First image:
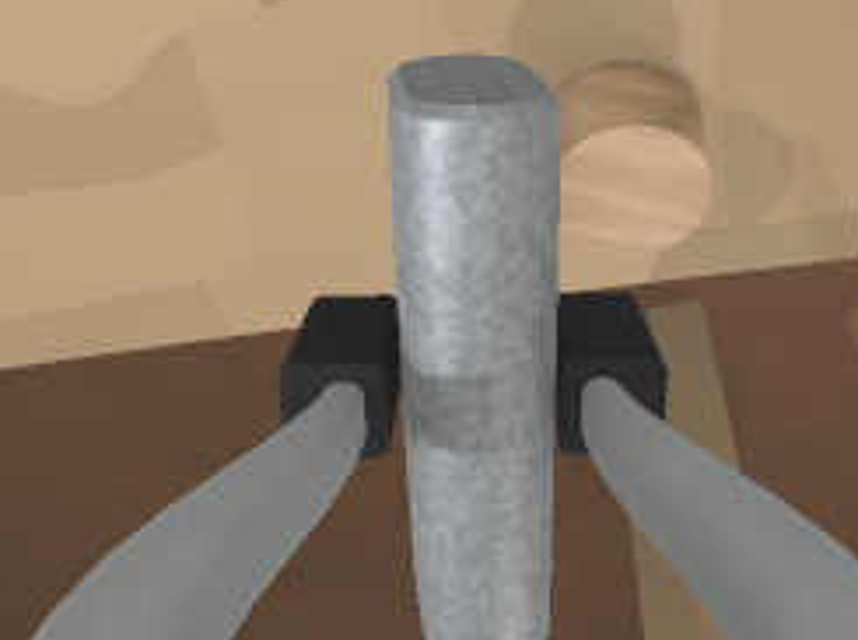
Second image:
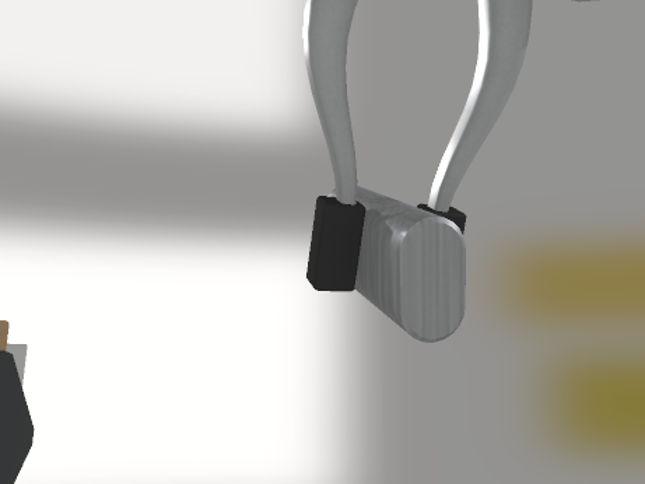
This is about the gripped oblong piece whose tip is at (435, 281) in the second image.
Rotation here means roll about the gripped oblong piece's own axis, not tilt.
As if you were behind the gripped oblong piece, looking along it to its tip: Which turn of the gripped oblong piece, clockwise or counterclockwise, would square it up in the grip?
Counterclockwise
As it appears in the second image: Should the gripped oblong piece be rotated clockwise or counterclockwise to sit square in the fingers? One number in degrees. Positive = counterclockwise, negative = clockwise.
-7
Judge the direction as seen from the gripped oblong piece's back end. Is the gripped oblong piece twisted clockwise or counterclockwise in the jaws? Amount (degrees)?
Clockwise, 7°
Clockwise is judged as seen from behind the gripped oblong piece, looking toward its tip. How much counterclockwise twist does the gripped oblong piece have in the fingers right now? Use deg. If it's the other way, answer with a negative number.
-7
